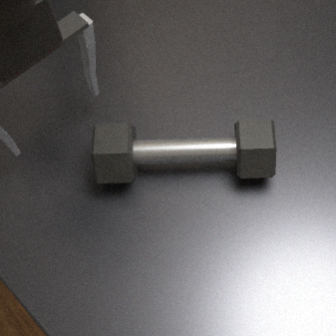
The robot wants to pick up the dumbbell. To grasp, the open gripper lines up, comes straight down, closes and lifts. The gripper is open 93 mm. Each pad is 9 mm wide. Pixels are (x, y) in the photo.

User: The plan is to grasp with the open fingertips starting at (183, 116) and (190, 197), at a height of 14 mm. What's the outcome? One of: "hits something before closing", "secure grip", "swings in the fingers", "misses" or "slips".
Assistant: secure grip
